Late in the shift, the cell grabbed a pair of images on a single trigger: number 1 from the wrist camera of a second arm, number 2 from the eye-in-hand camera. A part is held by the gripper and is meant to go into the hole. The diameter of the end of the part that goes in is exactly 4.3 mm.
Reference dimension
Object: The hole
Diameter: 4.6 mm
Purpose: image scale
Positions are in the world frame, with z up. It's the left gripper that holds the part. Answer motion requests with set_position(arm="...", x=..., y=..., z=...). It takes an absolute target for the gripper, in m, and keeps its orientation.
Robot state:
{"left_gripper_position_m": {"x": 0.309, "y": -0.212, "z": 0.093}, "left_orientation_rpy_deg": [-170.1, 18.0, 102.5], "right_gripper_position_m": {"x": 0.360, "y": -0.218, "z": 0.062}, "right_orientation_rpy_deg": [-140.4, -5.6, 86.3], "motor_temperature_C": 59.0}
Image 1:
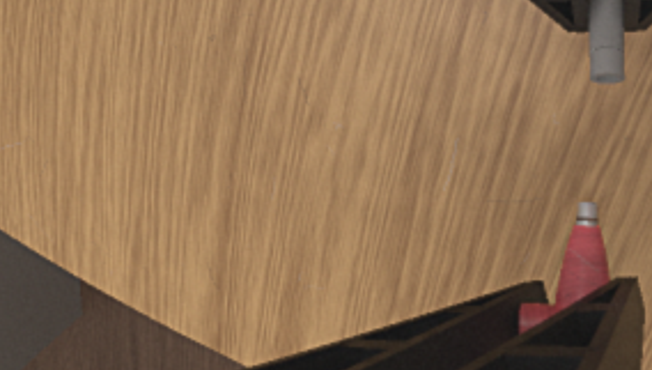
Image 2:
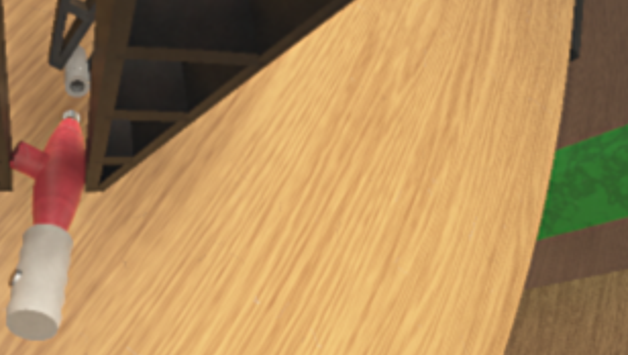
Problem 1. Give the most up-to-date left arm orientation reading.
[-170.1, 18.0, 102.5]
